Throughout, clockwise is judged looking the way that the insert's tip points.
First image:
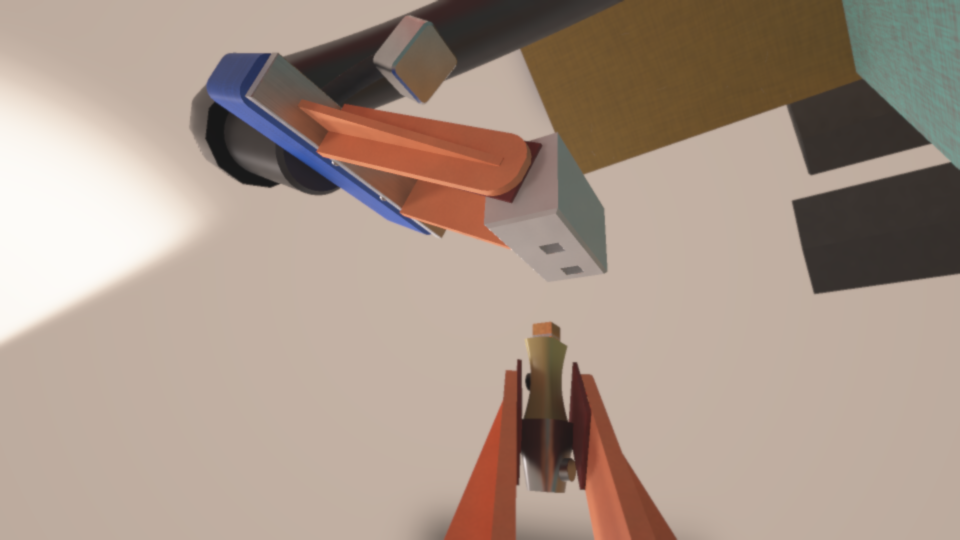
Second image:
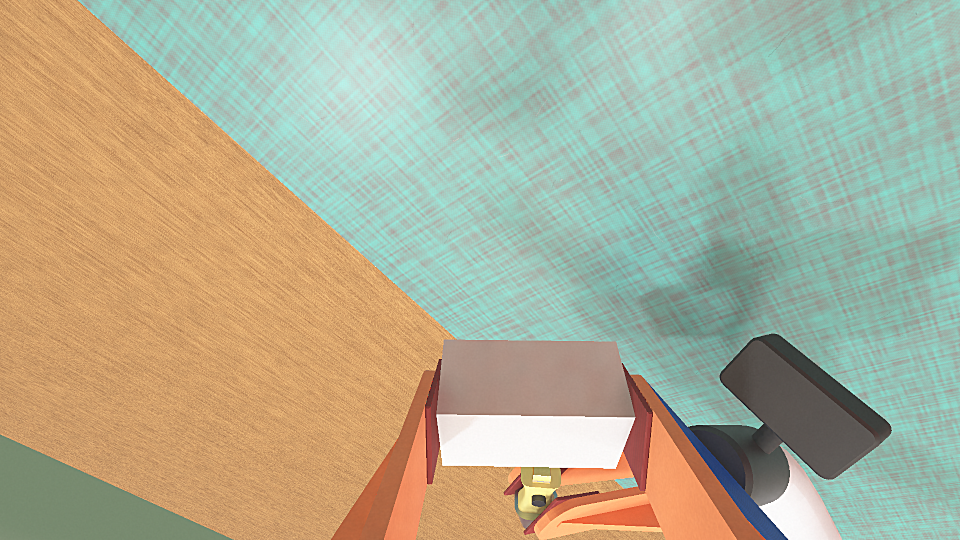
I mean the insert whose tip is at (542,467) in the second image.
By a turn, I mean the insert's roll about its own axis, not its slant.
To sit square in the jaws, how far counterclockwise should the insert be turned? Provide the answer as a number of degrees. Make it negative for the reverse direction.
-31
